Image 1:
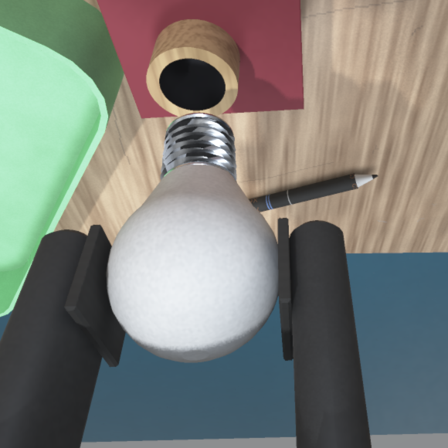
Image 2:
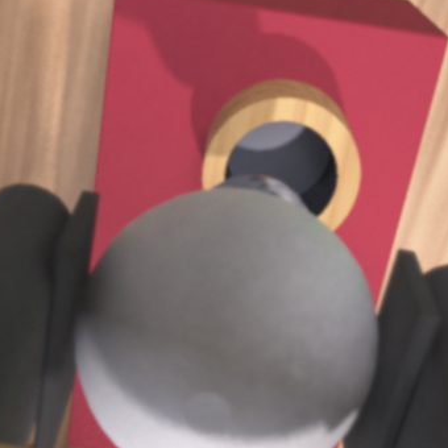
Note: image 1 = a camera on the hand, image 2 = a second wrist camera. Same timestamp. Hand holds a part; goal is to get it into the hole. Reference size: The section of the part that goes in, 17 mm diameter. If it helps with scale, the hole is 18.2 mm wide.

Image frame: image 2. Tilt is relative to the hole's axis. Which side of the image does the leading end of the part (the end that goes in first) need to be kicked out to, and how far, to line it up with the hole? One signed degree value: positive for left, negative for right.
5°
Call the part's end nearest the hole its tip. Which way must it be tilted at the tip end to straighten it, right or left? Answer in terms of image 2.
left
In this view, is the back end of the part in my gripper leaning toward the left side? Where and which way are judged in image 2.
Yes
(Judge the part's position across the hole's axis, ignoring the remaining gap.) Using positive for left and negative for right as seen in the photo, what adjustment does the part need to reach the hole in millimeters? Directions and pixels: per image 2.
-4.9 mm
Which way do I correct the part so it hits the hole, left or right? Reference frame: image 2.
right
